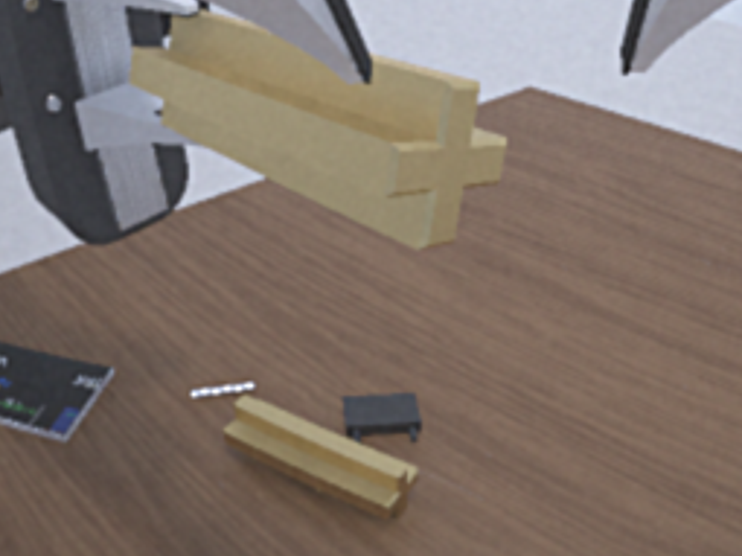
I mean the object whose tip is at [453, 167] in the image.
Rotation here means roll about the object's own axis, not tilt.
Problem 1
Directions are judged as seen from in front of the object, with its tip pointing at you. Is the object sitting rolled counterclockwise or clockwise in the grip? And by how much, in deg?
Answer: 19° clockwise

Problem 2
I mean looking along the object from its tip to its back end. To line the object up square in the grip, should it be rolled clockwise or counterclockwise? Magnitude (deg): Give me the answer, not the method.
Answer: 19° counterclockwise

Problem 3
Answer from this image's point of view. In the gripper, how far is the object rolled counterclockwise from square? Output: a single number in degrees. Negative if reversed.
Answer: -19

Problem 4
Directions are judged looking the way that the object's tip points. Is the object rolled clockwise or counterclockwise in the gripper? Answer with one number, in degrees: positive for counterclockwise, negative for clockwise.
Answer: 19
